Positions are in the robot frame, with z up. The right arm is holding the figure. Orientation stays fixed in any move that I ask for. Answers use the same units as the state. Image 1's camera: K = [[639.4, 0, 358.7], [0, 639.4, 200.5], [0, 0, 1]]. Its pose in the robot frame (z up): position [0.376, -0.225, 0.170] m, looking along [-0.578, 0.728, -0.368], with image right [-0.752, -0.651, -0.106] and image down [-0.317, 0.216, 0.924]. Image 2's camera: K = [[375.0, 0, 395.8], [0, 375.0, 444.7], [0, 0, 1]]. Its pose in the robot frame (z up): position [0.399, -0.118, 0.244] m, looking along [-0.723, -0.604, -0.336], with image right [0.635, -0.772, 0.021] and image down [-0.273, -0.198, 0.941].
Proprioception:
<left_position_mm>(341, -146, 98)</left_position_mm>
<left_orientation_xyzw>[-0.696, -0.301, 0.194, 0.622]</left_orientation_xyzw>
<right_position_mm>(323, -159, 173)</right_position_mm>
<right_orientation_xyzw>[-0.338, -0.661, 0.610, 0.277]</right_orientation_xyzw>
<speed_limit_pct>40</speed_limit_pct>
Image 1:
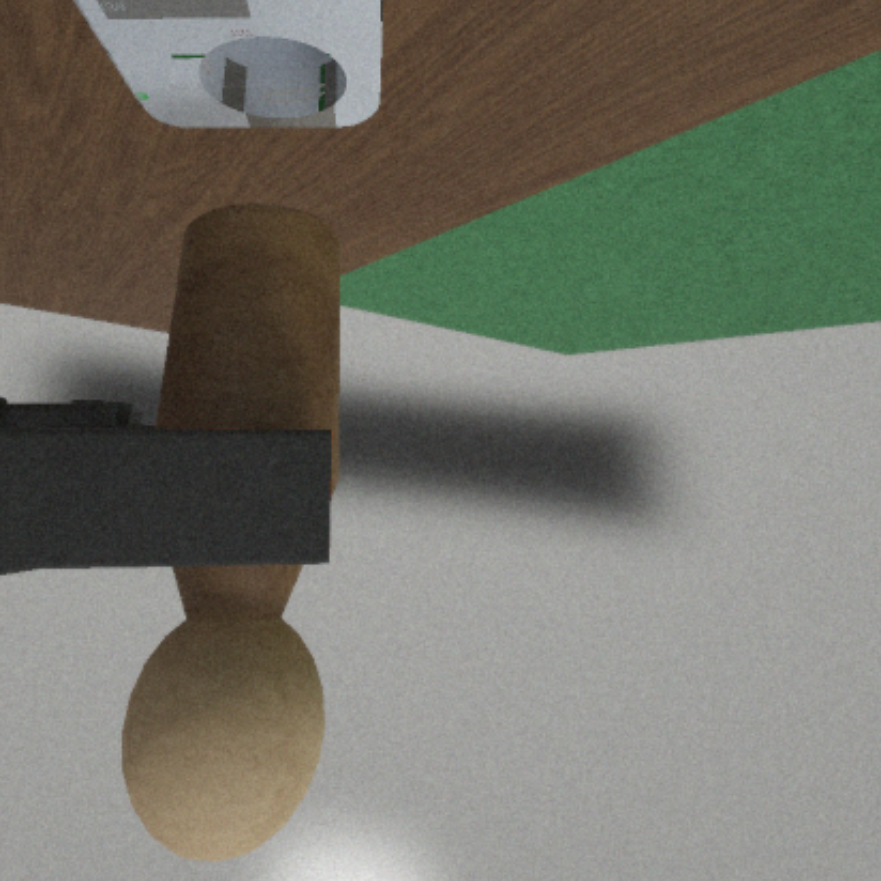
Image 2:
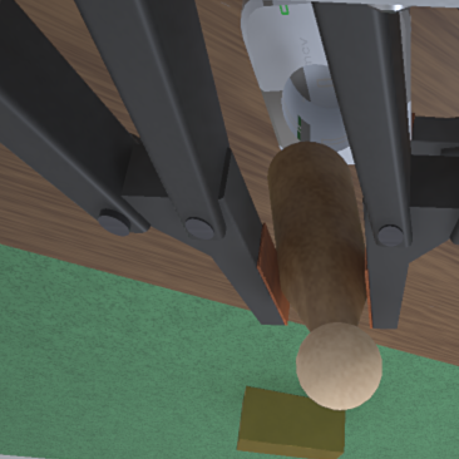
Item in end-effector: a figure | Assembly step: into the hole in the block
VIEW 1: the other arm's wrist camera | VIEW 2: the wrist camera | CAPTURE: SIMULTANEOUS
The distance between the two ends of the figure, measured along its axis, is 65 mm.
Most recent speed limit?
40%
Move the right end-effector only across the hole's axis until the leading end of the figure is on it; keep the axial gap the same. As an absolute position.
(325, -161, 173)
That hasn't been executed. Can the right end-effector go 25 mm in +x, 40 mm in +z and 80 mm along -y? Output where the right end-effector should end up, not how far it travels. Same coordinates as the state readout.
(348, -239, 213)
